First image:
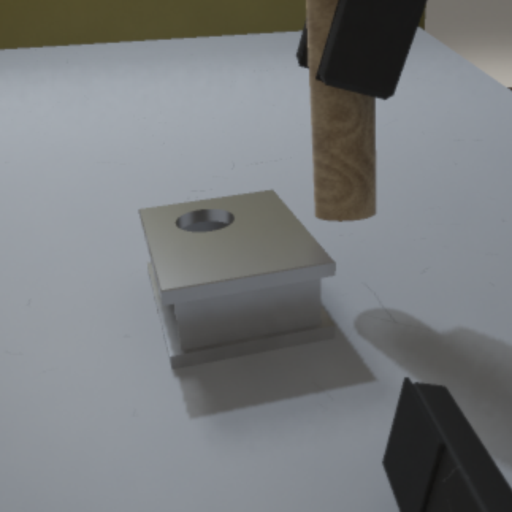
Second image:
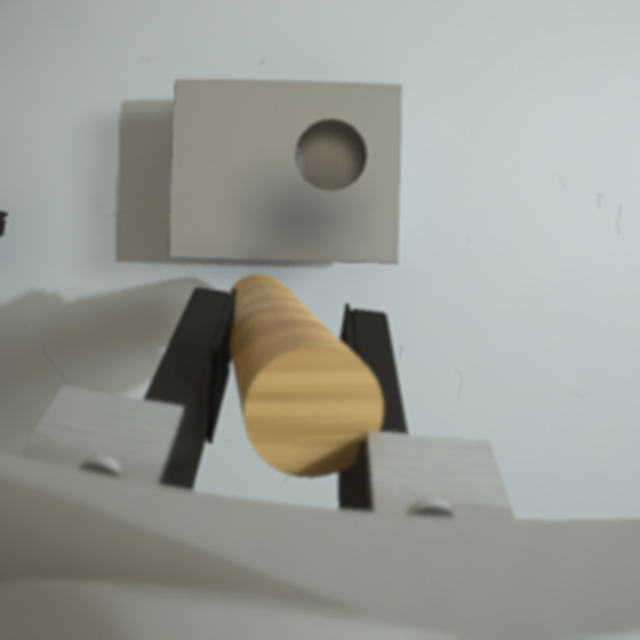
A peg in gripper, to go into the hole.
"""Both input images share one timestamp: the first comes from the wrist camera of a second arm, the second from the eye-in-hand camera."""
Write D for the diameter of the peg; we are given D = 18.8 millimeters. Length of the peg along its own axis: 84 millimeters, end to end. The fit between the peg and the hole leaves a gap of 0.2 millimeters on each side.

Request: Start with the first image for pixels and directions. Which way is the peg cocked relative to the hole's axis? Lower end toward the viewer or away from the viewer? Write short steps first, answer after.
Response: If it were straight, the peg would be seen about 68° from end-on
It's seen about 76° from end-on
Its tail end leans 76 - 68 = 8° away from the viewer, so its lower end points toward the viewer
Answer: Toward

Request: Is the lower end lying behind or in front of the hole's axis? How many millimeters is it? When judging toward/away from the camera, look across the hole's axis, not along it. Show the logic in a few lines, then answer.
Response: Lower end at (345, 213), hole at (205, 220)
Gap along the axis ≈ 2.5 mm
Pushed straight in, it lands at (345, 221)
Its miss has a component of 8.1 px toward the viewer
Scale that way ≈ 1.23 px/mm
Offset = 8.1 / 1.23 = 6.6 mm
Answer: In front, 6.6 mm

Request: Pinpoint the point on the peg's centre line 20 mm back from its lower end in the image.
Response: (343, 148)

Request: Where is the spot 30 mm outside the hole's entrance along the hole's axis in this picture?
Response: (195, 127)

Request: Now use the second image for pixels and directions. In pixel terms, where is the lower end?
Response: (259, 309)

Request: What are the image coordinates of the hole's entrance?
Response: (331, 154)

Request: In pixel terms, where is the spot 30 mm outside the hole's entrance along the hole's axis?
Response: (337, 140)

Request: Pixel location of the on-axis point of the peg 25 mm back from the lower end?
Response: (268, 328)

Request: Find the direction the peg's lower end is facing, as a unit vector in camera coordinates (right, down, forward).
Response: [-0.20, -0.05, 0.98]

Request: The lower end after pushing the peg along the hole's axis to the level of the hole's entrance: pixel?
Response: (259, 308)
